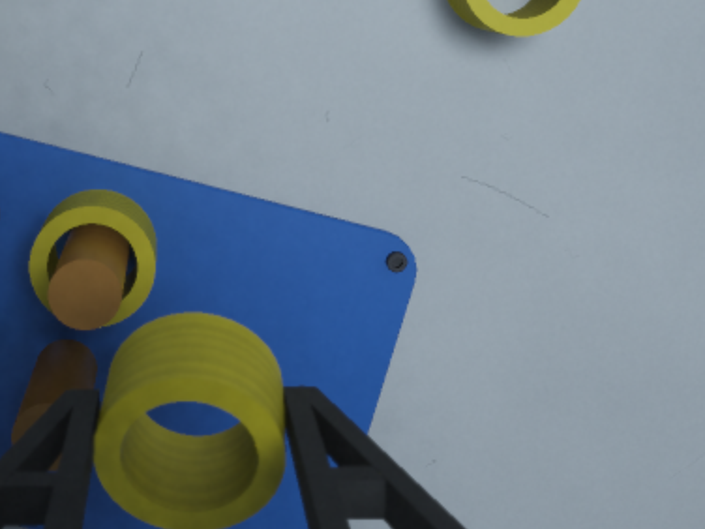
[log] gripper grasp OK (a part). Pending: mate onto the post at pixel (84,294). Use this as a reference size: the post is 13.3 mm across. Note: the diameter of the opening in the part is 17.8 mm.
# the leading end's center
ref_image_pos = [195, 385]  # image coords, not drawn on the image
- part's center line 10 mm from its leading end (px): [191, 433]
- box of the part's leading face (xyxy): [109, 311, 282, 454]
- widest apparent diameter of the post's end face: 74 px
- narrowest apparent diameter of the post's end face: 70 px
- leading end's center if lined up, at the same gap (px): [60, 384]
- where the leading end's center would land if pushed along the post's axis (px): [191, 296]
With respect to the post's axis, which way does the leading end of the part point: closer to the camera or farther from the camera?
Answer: closer
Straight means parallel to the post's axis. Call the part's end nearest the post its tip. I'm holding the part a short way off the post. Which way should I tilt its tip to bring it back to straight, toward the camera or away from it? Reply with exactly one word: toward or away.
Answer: away
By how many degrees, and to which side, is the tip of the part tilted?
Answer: 2.7° to the right
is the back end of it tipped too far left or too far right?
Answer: left
